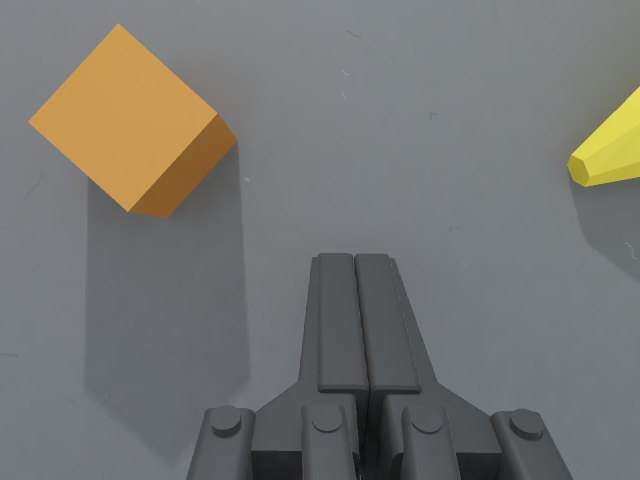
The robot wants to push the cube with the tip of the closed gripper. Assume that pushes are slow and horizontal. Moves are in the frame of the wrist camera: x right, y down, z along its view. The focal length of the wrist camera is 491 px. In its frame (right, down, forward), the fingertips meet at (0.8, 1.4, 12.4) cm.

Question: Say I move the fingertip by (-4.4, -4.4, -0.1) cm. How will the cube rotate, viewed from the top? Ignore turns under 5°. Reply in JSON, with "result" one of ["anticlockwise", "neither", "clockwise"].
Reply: {"result": "anticlockwise"}
